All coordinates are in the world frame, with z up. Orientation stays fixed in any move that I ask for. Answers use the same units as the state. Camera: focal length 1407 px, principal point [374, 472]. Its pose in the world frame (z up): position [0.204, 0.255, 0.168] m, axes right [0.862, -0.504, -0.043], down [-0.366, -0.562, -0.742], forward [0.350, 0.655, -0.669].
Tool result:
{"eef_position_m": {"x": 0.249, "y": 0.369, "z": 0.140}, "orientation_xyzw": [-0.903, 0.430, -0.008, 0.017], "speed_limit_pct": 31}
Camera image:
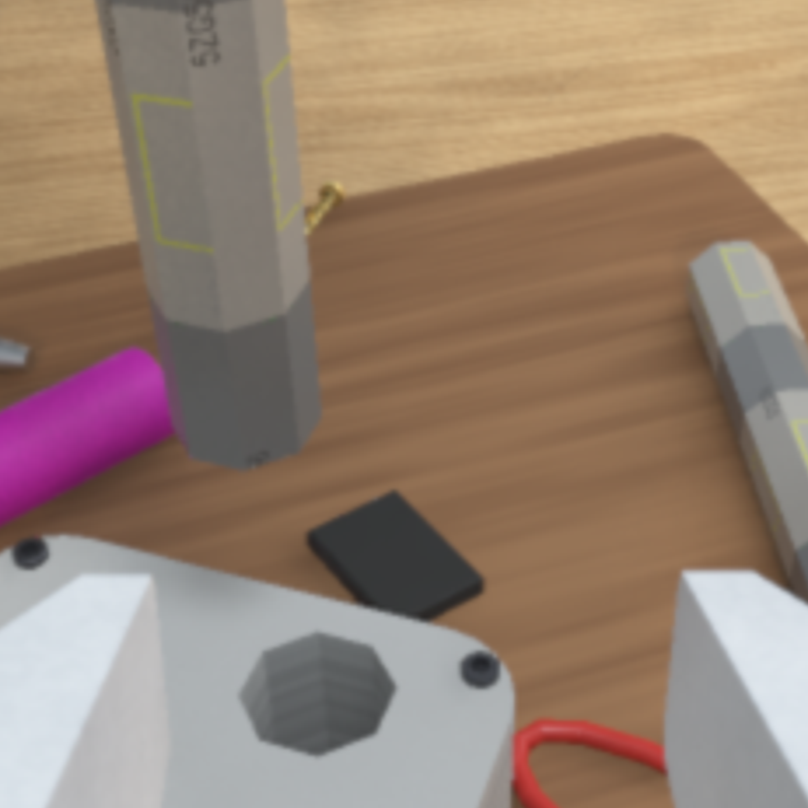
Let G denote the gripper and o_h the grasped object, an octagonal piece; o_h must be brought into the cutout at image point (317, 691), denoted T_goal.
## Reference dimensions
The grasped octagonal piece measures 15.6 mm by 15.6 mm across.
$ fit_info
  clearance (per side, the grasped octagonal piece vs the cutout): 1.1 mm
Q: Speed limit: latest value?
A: 31%
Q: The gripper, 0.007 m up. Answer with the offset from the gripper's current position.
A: {"x": 0.000, "y": 0.000, "z": 0.007}
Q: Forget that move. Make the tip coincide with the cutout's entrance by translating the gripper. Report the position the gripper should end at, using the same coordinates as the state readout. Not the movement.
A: {"x": 0.248, "y": 0.355, "z": 0.109}
